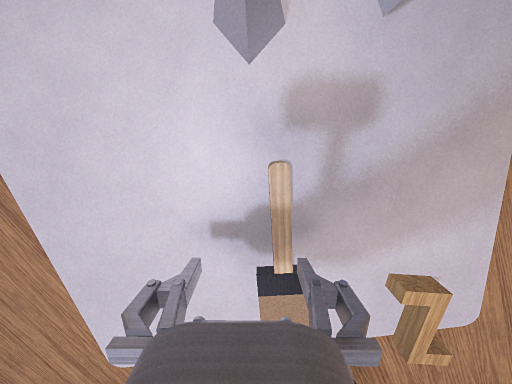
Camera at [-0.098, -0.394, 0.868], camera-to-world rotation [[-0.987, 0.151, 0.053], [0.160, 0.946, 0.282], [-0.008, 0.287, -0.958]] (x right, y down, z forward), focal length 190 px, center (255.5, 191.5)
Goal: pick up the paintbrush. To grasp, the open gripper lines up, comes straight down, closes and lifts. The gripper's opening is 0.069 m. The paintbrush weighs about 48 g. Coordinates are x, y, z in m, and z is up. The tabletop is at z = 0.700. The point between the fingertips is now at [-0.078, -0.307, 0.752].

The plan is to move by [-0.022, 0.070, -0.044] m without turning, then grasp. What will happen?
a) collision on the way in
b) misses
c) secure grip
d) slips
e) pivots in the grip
c

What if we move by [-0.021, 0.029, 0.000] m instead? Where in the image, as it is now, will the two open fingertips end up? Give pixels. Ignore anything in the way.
[236, 293] and [328, 294]

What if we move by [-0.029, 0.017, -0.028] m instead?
[247, 256] and [326, 256]

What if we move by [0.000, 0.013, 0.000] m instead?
[205, 279] and [298, 279]

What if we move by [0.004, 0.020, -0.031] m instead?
[212, 261] and [288, 262]

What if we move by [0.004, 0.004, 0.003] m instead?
[195, 272] and [292, 272]

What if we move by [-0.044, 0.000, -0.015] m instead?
[261, 245] and [350, 245]

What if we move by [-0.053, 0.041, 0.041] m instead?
[291, 362] and [415, 363]

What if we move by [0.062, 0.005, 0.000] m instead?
[121, 281] and [214, 281]
